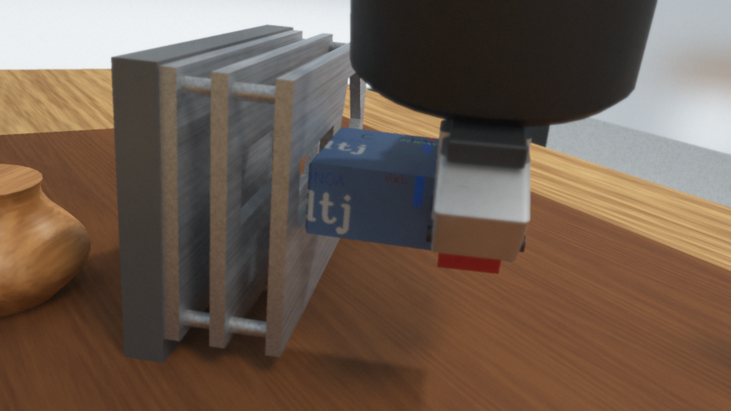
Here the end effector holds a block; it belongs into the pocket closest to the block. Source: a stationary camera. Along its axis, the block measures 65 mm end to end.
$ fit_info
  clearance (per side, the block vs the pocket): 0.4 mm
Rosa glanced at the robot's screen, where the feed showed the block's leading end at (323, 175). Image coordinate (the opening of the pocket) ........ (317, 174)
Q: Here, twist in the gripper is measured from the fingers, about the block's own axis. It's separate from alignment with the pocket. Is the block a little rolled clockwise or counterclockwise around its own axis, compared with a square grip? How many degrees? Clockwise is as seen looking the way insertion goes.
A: clockwise, 13 deg
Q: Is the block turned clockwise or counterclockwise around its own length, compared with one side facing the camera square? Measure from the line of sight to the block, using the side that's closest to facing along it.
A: counterclockwise
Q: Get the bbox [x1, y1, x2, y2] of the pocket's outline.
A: [296, 125, 333, 233]
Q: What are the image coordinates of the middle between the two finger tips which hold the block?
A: (470, 210)
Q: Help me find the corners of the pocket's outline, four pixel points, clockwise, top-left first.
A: (333, 125), (329, 185), (296, 233), (300, 160)
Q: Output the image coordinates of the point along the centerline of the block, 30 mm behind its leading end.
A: (411, 186)
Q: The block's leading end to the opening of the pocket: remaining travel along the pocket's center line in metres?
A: 0.0023 m
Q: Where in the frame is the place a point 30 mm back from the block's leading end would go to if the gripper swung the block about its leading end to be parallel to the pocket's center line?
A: (411, 186)
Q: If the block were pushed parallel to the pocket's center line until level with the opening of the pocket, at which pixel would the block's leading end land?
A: (316, 174)
